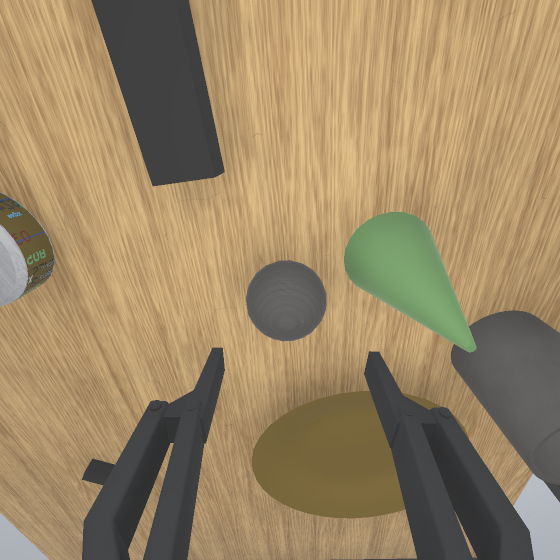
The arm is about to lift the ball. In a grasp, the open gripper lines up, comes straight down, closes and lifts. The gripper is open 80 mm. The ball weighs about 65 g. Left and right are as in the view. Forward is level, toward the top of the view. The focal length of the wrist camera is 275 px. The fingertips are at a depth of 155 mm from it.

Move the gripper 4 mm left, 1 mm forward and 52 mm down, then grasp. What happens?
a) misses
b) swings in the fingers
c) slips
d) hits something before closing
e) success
e
